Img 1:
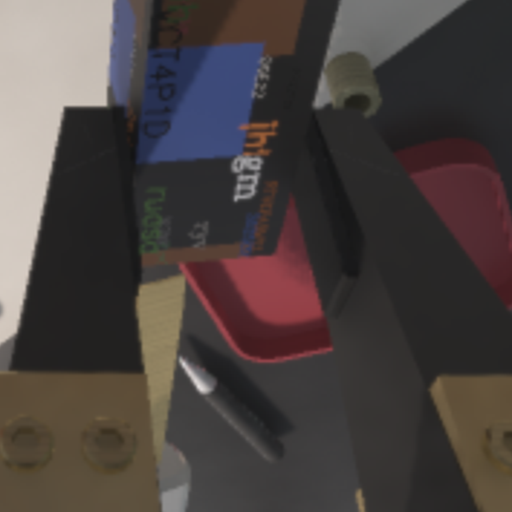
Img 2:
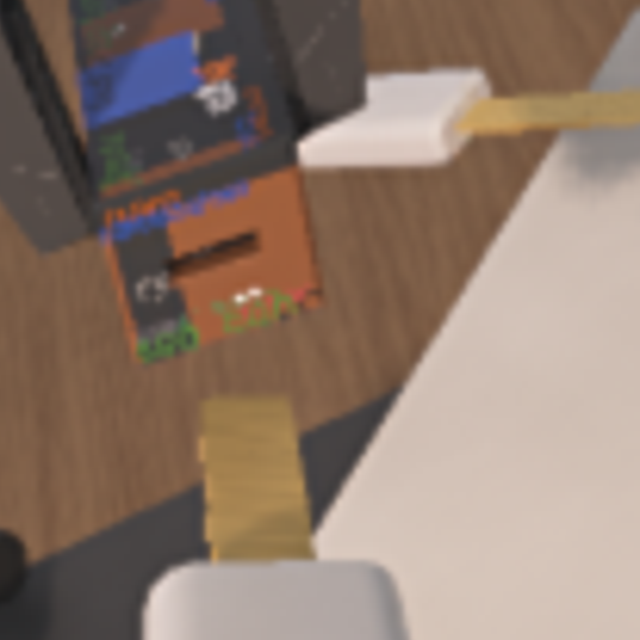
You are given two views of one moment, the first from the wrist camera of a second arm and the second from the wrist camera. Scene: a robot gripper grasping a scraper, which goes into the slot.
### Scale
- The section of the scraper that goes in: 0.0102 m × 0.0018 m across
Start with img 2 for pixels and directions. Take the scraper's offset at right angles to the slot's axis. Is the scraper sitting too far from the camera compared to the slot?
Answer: Yes
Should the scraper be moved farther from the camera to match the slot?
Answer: No
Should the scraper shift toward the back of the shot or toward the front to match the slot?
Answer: Toward the front
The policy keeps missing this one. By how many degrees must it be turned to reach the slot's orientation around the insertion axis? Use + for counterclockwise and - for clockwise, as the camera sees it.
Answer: 16°
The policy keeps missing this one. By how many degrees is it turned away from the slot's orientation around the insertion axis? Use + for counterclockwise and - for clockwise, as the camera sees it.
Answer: -16°
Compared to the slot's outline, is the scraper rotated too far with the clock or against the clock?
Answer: with
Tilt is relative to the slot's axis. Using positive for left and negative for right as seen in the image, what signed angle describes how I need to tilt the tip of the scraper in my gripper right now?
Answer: 2°
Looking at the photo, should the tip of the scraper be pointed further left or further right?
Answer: It should be pointed further left.
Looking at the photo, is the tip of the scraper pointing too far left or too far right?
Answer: It's pointing too far right.
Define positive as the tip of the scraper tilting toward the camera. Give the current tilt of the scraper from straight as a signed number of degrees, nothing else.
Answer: -7
